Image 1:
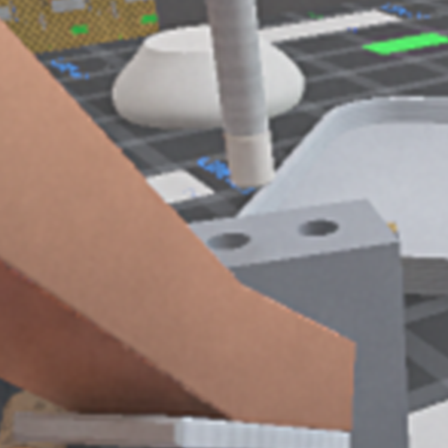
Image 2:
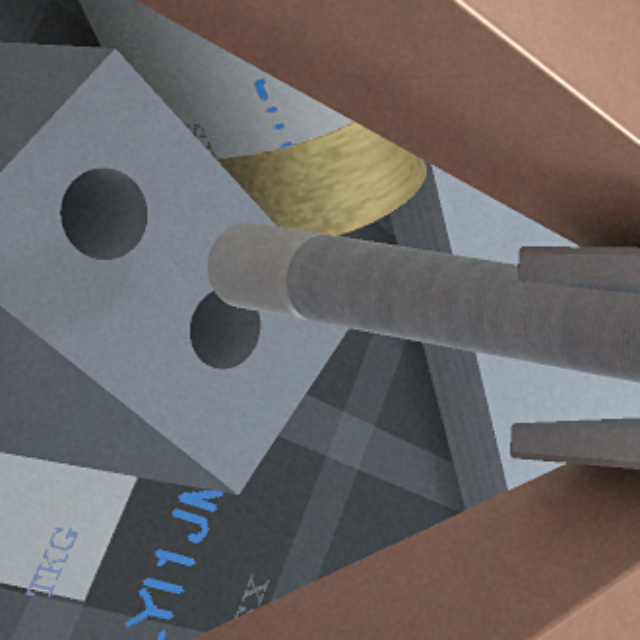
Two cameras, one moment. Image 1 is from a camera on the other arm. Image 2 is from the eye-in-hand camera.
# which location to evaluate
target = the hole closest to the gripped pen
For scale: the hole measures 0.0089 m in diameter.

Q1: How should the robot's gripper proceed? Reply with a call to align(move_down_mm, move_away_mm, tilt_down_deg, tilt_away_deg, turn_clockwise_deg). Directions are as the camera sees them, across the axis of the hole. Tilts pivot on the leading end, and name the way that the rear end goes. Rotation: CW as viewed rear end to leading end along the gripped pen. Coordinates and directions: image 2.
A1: align(-3.4, -5.3, -3, 2, 0)
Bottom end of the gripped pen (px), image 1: (252, 182)
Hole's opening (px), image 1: (228, 241)
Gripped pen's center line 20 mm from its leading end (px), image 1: (240, 80)
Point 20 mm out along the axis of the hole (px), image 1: (214, 142)
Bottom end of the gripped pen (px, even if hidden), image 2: (238, 263)
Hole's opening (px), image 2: (105, 214)
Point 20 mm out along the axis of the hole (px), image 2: (269, 231)
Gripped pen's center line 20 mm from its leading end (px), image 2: (398, 291)
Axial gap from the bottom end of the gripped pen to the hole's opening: 11 mm
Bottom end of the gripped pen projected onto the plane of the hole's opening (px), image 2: (152, 253)
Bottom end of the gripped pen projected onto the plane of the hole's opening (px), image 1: (259, 235)
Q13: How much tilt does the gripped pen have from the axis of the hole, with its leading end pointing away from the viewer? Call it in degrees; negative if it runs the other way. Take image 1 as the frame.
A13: 3
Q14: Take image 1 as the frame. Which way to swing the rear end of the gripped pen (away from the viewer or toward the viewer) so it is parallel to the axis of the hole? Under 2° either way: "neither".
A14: Away
